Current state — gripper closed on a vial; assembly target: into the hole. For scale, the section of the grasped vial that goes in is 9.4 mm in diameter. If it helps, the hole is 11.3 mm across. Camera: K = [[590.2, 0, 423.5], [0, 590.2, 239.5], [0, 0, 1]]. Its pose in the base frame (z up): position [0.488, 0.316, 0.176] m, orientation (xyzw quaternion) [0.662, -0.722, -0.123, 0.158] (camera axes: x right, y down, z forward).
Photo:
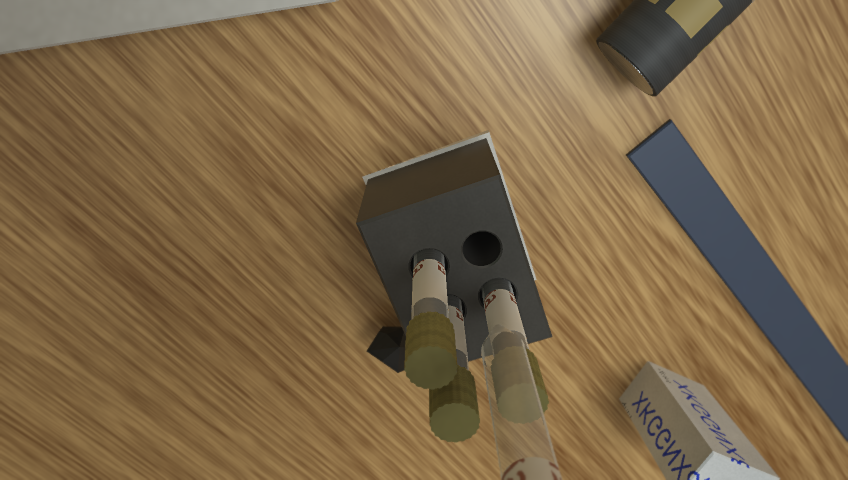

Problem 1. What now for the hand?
It's lined up and straight, so guide it straight in.
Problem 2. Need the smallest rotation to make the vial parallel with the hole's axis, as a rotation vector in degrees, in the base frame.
[0, 0, 0]
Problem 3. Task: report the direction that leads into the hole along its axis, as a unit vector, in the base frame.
[0.02, -0.07, -1.00]
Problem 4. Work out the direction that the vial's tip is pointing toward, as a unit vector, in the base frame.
[0.02, -0.06, -1.00]
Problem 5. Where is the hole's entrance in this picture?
(481, 249)
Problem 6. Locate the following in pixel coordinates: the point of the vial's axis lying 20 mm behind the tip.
(510, 384)
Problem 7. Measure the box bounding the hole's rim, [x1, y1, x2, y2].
[462, 232, 500, 266]
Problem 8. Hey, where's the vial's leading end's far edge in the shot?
(499, 332)
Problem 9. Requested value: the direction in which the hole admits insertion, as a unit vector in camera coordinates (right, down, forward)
[0.00, -0.41, 0.91]
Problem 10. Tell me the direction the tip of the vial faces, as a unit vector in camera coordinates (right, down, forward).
[0.00, -0.41, 0.91]
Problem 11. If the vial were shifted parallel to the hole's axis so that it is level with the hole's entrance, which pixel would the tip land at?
(481, 249)
